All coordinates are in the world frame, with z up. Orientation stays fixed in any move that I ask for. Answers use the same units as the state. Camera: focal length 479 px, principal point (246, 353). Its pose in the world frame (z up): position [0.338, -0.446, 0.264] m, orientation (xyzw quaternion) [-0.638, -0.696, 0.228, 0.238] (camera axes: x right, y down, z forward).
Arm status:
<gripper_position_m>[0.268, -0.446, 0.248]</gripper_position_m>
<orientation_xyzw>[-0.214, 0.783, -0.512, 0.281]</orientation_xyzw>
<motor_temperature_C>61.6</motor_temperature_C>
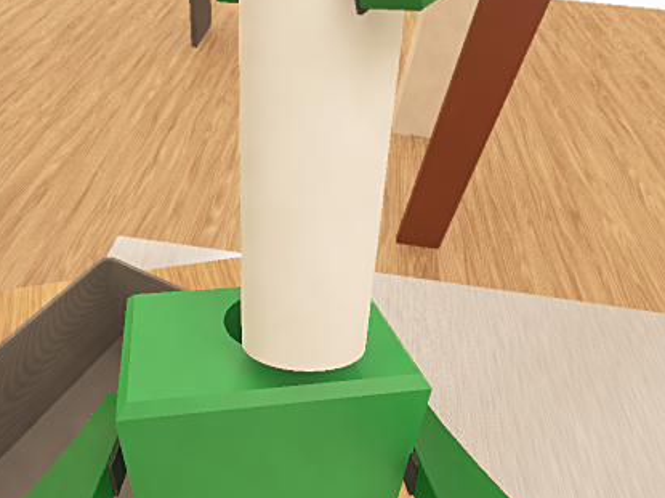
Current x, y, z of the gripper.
[0.268, -0.446, 0.248]
